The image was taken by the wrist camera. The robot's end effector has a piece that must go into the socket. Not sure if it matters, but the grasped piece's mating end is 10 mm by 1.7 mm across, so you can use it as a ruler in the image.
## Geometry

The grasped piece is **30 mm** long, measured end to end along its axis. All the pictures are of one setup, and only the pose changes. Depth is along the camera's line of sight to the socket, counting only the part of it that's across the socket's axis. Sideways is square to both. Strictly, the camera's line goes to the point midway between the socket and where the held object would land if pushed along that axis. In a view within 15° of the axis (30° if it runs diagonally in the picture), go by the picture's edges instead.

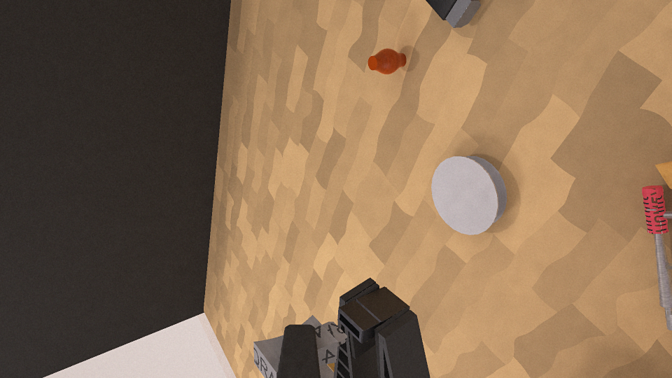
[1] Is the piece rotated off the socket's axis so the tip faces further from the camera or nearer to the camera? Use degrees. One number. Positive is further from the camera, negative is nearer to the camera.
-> 0

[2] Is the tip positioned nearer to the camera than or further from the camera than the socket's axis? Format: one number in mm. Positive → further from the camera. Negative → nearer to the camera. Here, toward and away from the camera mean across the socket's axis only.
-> 0

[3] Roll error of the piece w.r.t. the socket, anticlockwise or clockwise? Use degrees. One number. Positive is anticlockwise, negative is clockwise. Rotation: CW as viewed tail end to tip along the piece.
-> 0

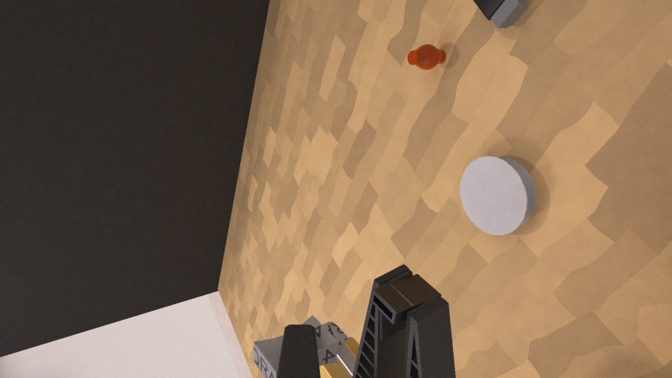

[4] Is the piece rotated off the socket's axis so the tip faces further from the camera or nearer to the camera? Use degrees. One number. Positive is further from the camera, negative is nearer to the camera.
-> 1

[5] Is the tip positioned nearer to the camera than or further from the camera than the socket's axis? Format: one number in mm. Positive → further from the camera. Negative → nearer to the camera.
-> 1

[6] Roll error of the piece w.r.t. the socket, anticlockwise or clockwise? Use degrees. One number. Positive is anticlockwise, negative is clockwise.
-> 3

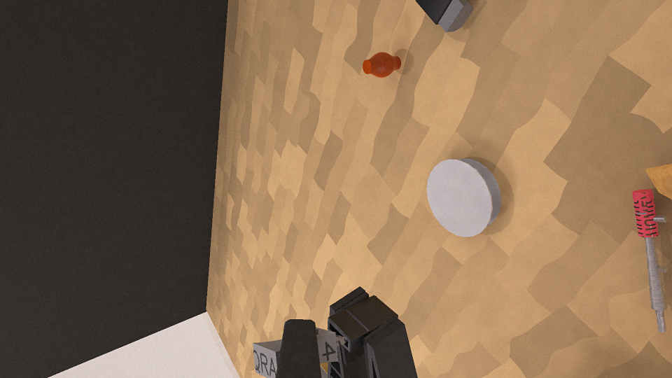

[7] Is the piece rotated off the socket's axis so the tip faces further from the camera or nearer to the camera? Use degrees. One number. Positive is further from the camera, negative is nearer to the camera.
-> 8

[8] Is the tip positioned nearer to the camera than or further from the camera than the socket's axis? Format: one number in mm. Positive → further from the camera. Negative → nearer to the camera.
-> -4

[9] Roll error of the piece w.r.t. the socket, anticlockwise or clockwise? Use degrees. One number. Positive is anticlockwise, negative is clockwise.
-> 28

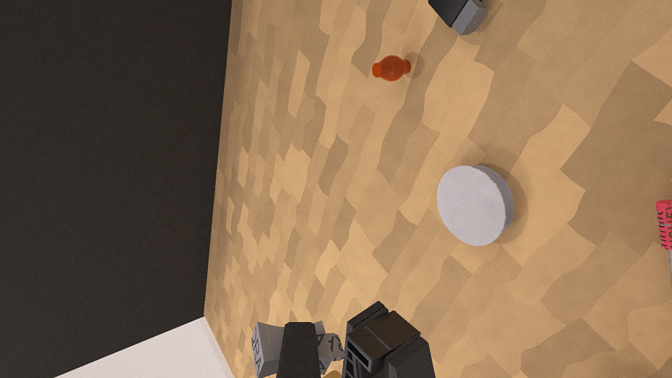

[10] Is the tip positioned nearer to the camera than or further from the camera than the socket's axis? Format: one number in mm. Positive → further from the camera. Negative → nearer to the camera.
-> 3

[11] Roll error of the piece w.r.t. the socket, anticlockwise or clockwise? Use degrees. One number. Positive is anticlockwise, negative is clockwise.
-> -12

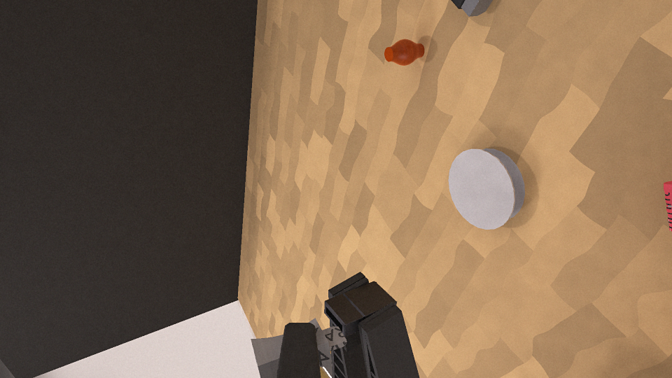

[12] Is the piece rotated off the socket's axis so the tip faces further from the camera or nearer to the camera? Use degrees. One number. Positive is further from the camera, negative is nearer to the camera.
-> -12

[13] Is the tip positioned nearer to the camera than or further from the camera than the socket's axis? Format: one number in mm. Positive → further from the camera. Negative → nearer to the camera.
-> -7

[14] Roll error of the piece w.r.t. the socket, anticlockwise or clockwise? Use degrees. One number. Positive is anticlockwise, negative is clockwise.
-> 13
